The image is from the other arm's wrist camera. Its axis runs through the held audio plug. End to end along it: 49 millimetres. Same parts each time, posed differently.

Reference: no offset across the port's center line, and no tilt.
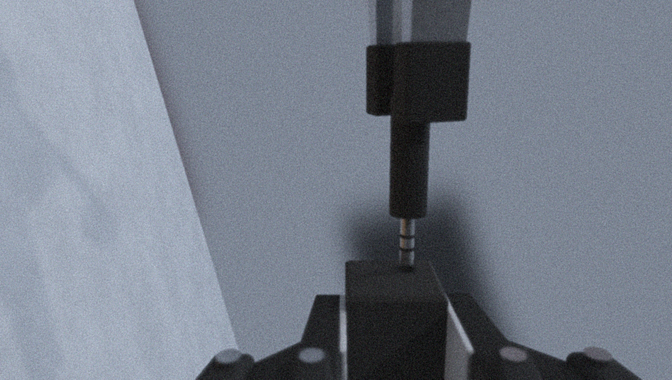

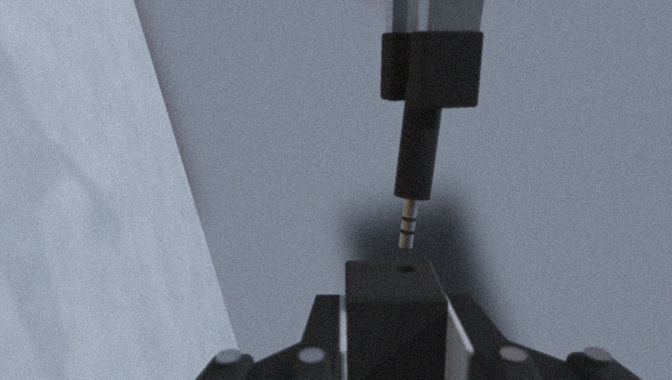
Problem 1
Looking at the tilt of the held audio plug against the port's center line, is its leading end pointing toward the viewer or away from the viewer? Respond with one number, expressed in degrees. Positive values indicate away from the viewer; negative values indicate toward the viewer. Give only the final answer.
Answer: -6

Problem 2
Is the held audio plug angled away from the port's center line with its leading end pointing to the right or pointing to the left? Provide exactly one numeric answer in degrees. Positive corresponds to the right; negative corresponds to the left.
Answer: -5
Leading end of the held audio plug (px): [405, 248]

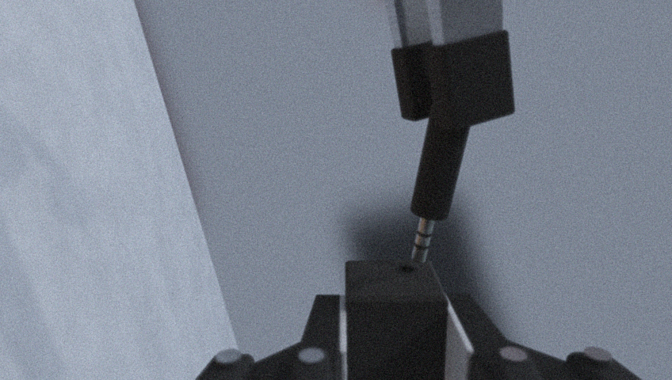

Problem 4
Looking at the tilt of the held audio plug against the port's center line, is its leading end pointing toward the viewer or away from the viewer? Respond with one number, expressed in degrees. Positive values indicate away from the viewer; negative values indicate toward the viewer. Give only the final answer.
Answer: 7

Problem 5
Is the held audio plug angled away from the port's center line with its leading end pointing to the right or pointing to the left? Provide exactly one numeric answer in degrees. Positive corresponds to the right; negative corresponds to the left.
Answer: -9
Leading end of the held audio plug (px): [418, 260]

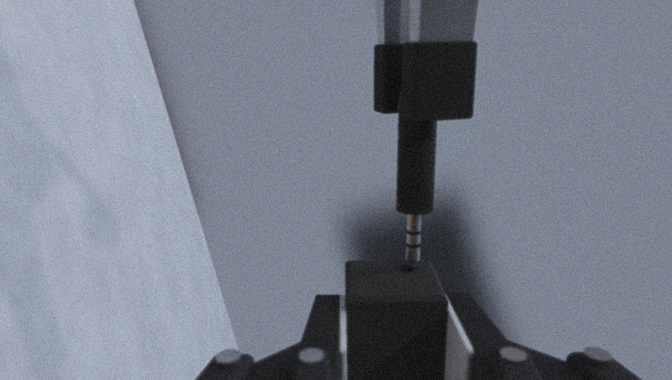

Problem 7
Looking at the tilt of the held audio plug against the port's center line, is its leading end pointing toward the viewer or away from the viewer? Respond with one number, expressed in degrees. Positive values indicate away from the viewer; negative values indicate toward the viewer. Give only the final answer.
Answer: -2

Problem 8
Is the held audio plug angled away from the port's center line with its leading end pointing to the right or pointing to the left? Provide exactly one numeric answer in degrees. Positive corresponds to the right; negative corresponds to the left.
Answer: 0
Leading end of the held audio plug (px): [412, 261]

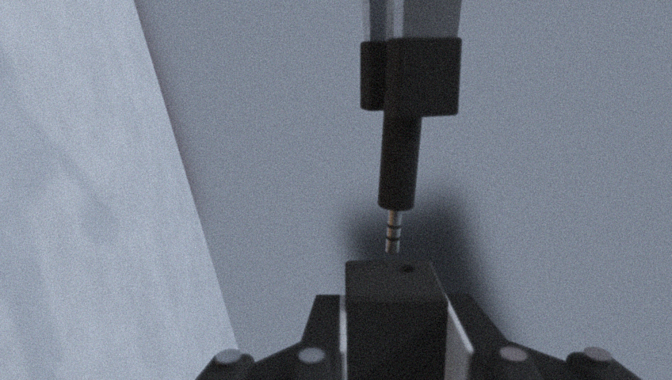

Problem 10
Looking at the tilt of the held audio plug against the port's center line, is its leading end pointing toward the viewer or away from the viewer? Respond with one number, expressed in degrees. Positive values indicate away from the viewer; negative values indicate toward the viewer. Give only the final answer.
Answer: 4

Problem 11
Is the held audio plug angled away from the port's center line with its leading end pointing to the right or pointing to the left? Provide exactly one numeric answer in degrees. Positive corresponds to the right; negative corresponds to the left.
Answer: -3
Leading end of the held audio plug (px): [391, 252]

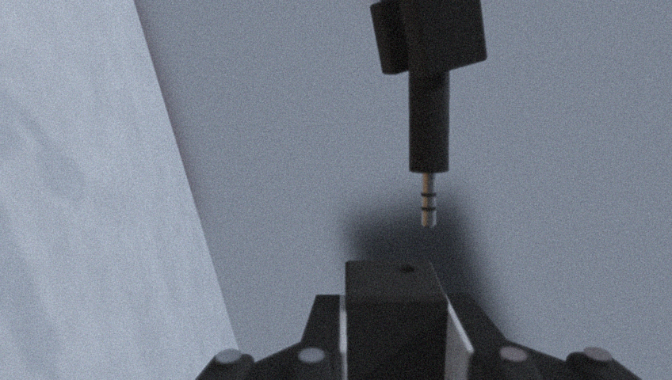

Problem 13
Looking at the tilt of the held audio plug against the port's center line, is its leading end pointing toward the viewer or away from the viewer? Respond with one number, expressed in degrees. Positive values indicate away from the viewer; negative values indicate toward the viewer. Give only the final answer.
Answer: -4

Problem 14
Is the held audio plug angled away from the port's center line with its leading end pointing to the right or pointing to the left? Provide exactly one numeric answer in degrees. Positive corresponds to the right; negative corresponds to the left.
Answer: 2
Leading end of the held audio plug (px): [428, 226]

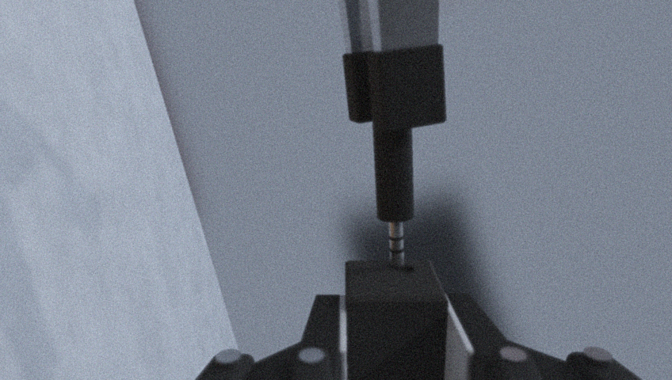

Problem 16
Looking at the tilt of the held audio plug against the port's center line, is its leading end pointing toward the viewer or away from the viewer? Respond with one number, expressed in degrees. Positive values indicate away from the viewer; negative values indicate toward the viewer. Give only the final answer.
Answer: 3

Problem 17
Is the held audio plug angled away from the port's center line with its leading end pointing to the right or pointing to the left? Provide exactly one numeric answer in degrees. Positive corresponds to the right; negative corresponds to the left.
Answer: 3
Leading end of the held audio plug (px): [397, 265]

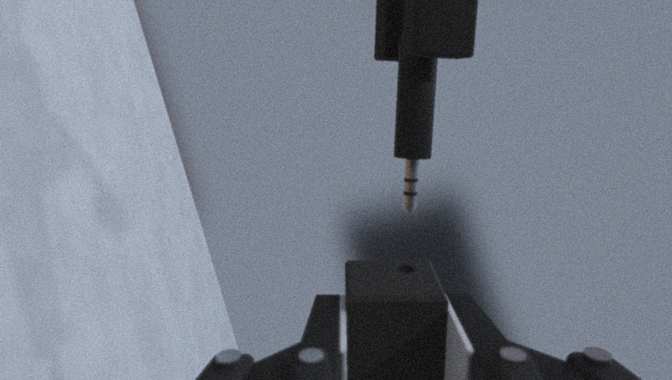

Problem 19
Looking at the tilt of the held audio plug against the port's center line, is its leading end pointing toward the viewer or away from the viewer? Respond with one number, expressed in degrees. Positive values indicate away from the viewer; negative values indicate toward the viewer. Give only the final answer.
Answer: -4

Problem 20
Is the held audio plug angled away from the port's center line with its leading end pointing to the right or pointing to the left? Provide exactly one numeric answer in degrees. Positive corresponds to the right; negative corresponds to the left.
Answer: -2
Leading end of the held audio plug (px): [409, 210]
